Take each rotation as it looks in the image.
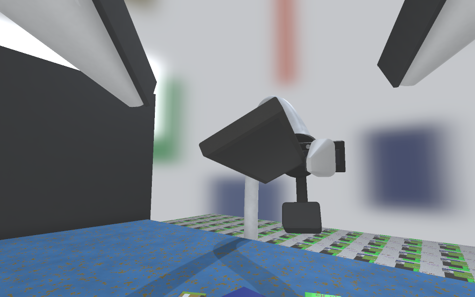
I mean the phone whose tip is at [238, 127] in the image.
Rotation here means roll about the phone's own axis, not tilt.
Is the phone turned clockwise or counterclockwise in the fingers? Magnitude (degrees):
counterclockwise, 28 deg

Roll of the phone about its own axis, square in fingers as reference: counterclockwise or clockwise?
counterclockwise
